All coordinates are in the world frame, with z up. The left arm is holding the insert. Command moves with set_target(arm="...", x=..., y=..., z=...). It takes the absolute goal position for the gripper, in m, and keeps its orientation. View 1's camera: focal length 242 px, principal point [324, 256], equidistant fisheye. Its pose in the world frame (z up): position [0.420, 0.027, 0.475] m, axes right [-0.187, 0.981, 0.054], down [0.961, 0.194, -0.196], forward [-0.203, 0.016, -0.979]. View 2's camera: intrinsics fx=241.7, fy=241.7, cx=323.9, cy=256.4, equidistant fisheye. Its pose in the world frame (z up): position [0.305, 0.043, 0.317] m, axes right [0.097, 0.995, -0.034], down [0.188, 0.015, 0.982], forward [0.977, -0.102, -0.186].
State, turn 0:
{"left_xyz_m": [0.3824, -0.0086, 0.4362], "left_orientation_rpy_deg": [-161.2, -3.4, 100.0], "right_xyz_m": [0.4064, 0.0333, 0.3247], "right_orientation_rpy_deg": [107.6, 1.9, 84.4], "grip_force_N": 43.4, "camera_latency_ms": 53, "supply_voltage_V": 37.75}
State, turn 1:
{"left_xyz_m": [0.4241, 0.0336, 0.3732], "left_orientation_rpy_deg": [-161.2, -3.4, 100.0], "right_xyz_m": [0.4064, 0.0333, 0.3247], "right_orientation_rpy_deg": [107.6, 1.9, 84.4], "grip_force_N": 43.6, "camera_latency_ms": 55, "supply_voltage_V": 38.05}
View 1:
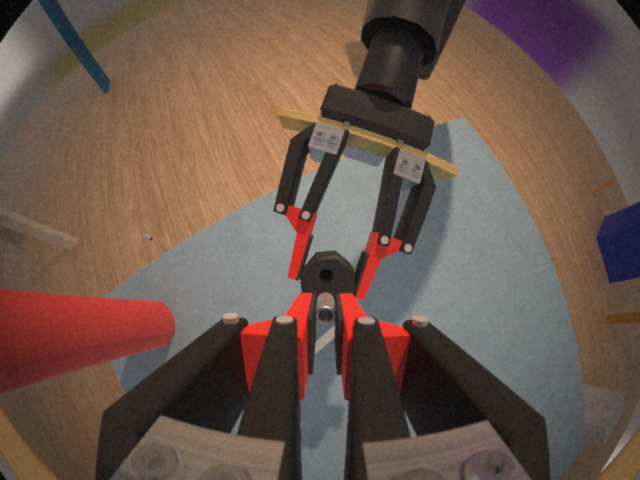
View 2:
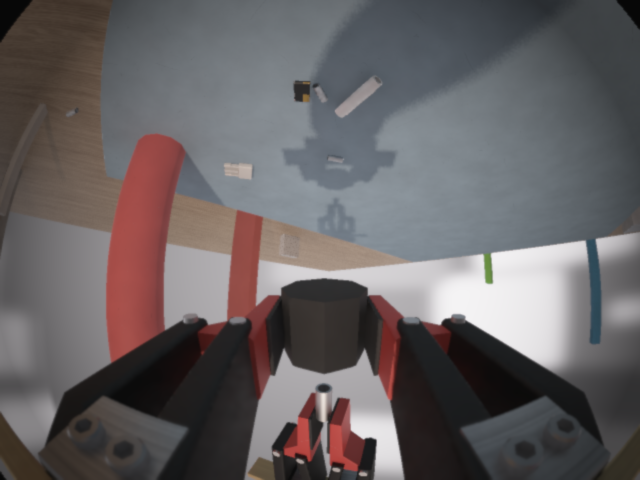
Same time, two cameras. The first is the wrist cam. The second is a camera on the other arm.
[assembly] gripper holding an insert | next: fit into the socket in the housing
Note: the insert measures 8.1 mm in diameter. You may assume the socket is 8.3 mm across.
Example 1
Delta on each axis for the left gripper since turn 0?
[0.0417, 0.0422, -0.0630]

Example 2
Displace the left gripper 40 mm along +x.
set_target(arm="left", x=0.4641, y=0.0336, z=0.3732)

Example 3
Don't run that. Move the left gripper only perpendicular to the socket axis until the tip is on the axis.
set_target(arm="left", x=0.4172, y=0.0324, z=0.3756)
